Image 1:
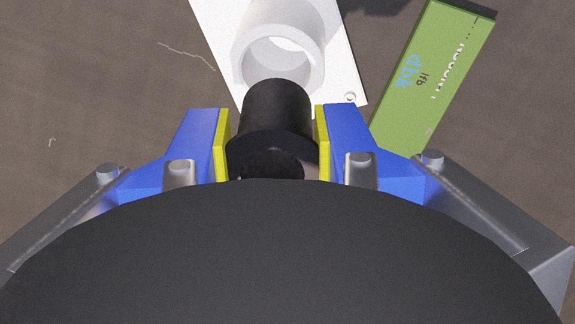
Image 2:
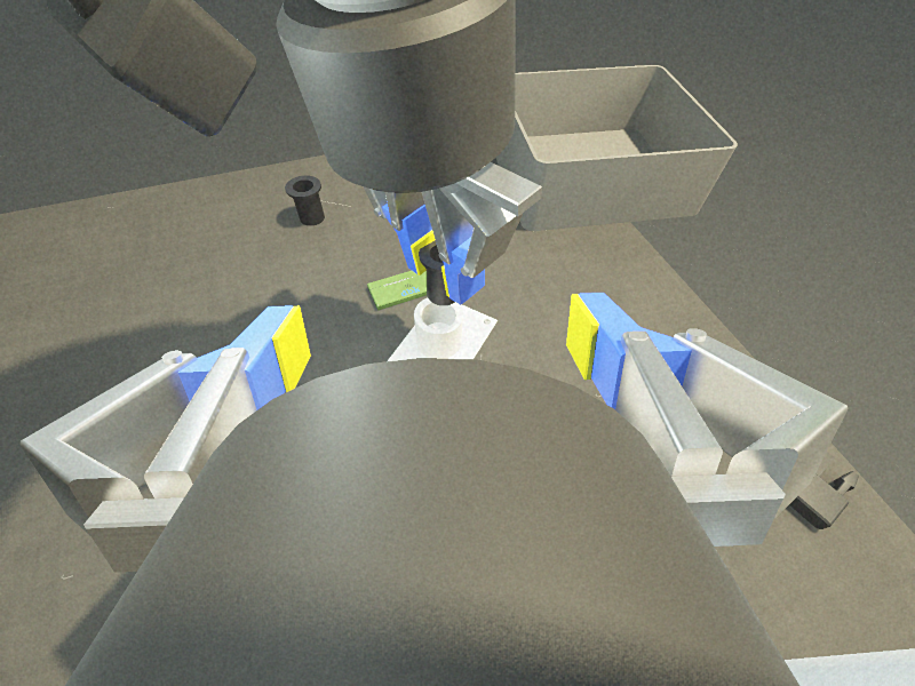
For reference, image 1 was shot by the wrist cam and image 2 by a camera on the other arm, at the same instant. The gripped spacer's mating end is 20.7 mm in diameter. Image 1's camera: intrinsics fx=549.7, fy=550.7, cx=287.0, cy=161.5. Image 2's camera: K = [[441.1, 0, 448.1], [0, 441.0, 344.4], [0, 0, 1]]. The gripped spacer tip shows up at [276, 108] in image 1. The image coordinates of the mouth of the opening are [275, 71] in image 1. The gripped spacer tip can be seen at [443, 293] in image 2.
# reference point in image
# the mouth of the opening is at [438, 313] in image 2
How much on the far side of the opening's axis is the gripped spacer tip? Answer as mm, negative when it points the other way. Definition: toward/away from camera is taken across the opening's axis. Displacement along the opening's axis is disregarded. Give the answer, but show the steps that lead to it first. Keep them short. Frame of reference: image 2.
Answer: Image 2: tip at [443, 293], opening at [438, 313]
Image 1: tip at [276, 108], opening at [275, 71]
Let g be the gap along the axis, d the offset away from image 2's camera, and s the offset to the right in image 2
s ≈ 3.0 mm
In image 2 it looks 12.2 mm out along the axis: 0.63 g + 0.77 d - 0.01 s = 12.2
In image 1 it looks 2.2 mm across the axis (right is positive): 0.85 d - 0.52 s = 2.2
Solving: g = 14.0 mm, d = 4.4 mm
Final answer: 4.4

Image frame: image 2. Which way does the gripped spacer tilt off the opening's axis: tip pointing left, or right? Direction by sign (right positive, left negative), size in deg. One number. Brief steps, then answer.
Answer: Tip at [443, 293]
10 mm back along its center line: [443, 281]
If it were straight, that would be at [443, 282]
The difference has a component of 0.1 px right
At about 1.71 px/mm, that's 0.1 / 1.71 = 0.1 mm
Its back end leans asin(0.1 / 10) = 1° that way, so its tip points left
Final answer: -1

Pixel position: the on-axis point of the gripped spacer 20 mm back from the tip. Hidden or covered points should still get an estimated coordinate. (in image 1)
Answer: [274, 148]

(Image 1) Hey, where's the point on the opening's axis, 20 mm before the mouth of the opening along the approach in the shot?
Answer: [270, 103]

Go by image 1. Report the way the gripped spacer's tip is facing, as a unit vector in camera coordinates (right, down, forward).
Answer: [0.02, -0.61, 0.79]

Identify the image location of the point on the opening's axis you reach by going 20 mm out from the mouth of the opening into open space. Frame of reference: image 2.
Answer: [438, 292]

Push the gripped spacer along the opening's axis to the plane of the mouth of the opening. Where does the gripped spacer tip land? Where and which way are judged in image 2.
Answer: [443, 308]

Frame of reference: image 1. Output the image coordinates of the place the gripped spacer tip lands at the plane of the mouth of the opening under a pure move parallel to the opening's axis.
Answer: [280, 86]

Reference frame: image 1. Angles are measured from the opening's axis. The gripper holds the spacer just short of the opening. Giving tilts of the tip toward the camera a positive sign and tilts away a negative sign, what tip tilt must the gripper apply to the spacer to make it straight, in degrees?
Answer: -2°

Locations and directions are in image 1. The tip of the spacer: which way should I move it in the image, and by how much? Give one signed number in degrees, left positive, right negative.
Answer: -3°

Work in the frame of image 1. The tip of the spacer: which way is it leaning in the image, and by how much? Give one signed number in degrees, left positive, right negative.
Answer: 3°
